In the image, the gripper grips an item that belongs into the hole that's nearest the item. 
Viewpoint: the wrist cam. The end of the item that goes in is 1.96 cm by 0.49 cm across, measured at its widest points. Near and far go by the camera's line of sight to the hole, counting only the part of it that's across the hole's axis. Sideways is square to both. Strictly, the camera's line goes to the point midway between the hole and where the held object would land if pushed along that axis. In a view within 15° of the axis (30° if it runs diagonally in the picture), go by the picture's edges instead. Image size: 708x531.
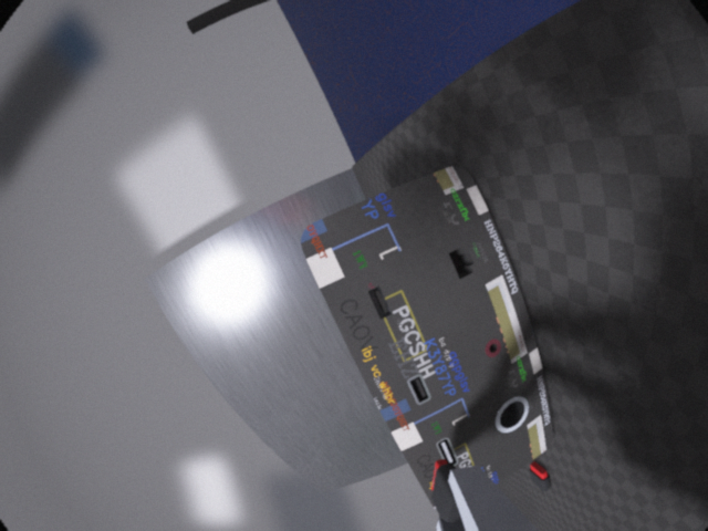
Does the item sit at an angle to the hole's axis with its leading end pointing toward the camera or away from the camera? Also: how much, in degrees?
Away, 1°

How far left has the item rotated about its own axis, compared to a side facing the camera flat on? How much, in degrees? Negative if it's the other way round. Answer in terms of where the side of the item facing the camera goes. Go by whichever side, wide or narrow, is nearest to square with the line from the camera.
-26

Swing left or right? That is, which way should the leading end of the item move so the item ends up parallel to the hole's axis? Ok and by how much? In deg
Right, 1°

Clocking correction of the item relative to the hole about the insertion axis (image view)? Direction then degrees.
CCW 25 deg

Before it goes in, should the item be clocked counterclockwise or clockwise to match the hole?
counterclockwise
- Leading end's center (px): [438, 474]
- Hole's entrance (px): [447, 453]
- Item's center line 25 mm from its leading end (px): [456, 508]
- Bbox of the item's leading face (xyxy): [431, 458, 445, 489]
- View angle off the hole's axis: 43°
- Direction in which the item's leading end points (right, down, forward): [-0.05, 0.04, 1.00]
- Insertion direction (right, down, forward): [-0.04, 0.02, 1.00]
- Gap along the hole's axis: 11.4 mm
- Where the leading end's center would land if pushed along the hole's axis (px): [431, 461]
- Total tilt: 2°
